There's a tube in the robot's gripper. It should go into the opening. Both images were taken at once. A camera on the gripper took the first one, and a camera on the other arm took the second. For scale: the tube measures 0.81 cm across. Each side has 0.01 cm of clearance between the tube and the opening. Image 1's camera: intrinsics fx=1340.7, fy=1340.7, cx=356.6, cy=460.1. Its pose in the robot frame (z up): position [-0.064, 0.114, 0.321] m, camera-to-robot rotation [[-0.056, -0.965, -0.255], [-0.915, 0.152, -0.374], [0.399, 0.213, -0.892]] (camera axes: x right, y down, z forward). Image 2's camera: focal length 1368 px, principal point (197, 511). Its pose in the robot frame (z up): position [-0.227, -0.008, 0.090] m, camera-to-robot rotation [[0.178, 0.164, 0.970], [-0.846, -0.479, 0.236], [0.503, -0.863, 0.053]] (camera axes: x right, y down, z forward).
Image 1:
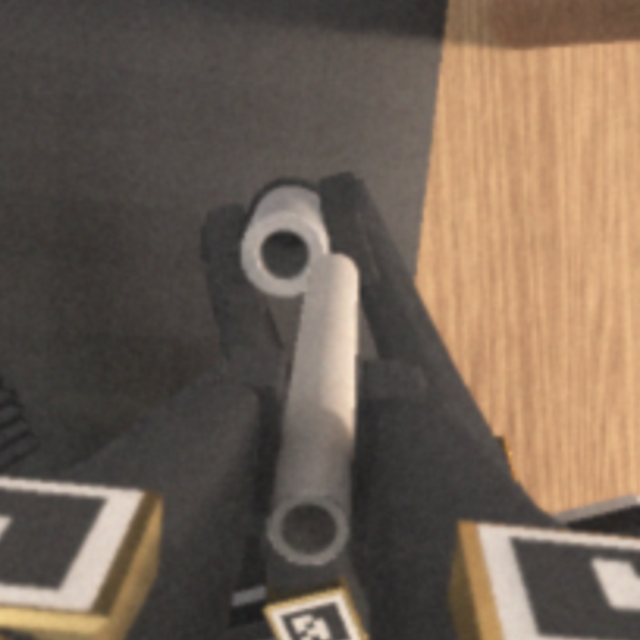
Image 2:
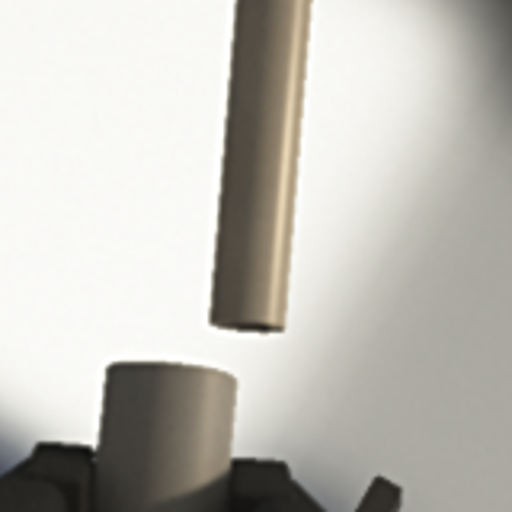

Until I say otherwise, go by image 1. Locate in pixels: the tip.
(332, 277)

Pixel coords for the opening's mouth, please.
(283, 255)

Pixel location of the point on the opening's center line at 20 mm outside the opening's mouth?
(276, 281)

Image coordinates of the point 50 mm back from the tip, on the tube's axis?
(323, 376)

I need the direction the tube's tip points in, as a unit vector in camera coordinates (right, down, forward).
[0.01, -0.38, 0.92]

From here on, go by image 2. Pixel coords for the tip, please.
(246, 327)

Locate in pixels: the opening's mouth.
(171, 371)

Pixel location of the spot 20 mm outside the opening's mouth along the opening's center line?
(190, 188)

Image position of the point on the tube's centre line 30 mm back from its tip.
(270, 40)

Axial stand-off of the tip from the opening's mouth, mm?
4.6 mm

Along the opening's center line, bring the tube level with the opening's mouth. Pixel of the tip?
(242, 371)

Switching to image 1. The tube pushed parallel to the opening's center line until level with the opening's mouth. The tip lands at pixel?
(333, 271)

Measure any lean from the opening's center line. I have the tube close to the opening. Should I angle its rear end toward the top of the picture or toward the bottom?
Top

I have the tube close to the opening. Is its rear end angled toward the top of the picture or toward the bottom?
Bottom

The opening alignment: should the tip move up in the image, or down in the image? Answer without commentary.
up

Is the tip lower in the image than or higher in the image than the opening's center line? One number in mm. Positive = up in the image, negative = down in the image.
-2.7

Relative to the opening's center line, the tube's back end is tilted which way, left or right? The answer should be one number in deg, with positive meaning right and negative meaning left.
0

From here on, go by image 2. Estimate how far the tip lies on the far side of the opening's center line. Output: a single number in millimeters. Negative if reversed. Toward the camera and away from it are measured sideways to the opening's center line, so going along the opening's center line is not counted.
-4.8

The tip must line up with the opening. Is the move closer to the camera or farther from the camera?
farther
